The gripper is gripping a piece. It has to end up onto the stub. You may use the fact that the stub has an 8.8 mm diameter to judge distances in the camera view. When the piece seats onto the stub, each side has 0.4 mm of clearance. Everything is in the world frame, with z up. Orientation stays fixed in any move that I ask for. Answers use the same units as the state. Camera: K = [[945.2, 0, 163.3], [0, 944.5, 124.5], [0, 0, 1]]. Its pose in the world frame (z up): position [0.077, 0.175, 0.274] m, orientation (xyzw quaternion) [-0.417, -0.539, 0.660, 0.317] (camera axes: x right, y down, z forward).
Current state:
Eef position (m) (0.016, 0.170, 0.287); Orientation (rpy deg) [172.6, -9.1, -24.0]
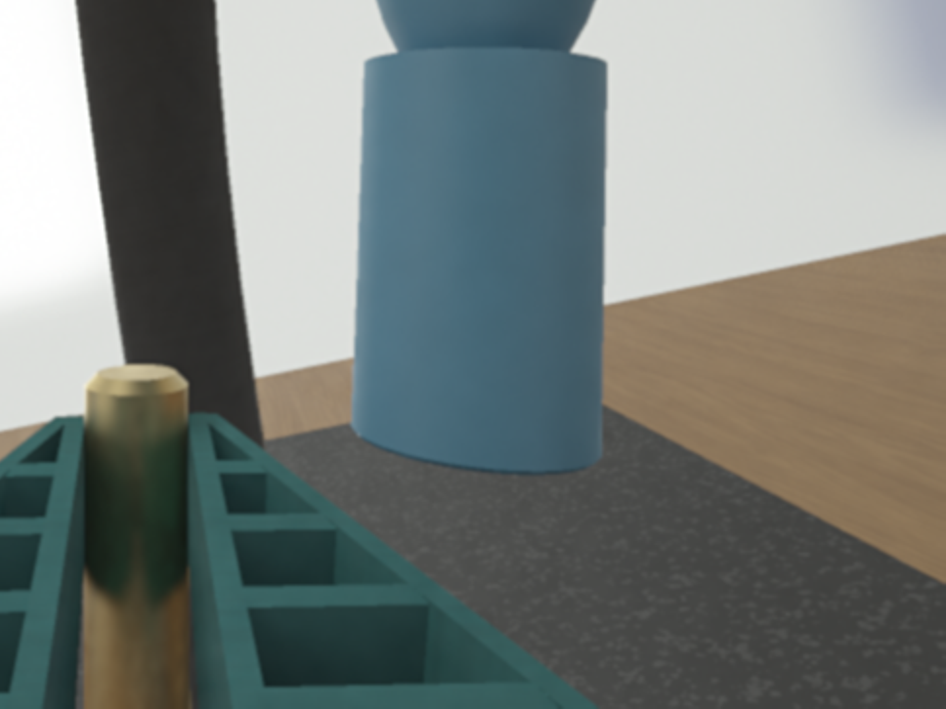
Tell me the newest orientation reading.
[172.6, -9.1, -24.0]

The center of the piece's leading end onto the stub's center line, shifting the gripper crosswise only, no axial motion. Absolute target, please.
(0.004, 0.141, 0.291)
